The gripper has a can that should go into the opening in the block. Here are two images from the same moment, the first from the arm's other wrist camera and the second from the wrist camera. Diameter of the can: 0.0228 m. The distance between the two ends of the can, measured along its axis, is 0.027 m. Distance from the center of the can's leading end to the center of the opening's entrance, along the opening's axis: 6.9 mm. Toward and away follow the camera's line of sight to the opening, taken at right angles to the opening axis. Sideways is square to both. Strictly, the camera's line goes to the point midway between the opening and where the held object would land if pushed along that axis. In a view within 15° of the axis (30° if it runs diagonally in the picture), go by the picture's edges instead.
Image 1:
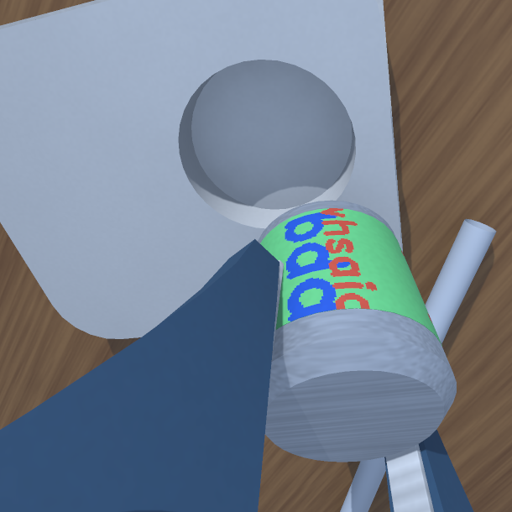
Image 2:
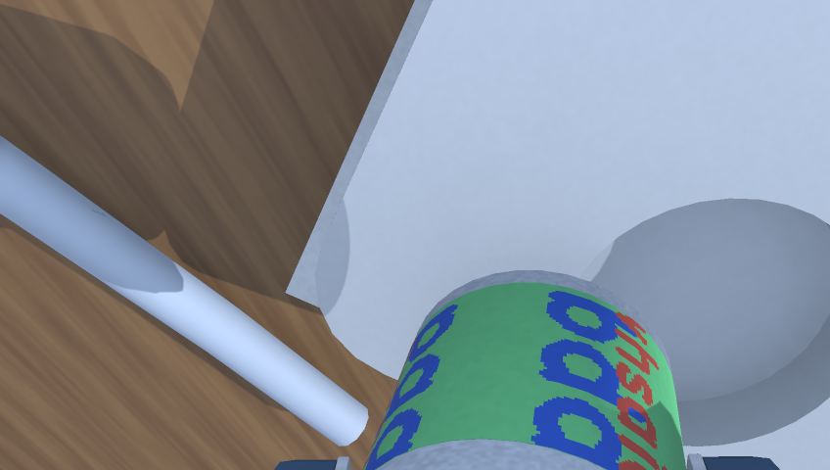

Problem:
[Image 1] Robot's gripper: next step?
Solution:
Tilt the can's rear end 6° left and 6° toward the camera, pivoting on its leading end. Shift the can 11.4 mm left and 13.2 mm toward the camera. Then guide it straight in.
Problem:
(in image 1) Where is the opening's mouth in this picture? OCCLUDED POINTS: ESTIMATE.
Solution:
[265, 153]
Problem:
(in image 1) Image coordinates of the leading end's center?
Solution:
[324, 251]
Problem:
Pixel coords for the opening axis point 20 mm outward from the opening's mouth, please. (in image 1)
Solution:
[244, 213]
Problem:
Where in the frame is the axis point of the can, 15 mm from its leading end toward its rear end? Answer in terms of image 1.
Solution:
[336, 328]
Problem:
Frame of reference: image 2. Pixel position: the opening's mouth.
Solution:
[711, 334]
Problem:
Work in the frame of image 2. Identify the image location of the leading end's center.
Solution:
[538, 366]
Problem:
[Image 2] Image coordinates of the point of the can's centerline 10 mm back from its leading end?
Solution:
[528, 445]
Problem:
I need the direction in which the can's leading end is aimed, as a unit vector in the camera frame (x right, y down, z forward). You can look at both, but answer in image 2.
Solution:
[0.23, -0.46, 0.86]
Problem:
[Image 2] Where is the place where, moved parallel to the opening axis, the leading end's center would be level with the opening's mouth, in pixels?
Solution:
[533, 323]
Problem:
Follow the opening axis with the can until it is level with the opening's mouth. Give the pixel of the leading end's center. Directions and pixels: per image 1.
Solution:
[323, 228]
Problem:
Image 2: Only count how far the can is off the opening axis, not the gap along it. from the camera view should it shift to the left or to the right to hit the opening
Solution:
to the right
